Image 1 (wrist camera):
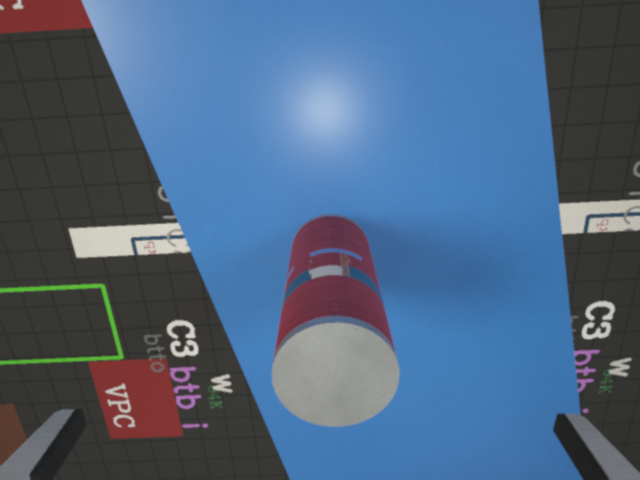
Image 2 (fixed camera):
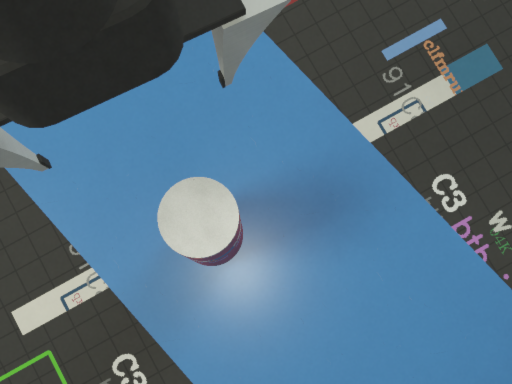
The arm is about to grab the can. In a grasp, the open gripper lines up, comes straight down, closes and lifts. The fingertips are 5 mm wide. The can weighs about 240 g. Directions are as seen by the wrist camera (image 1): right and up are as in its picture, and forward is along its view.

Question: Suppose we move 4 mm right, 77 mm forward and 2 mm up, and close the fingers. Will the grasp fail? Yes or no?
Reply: Yes
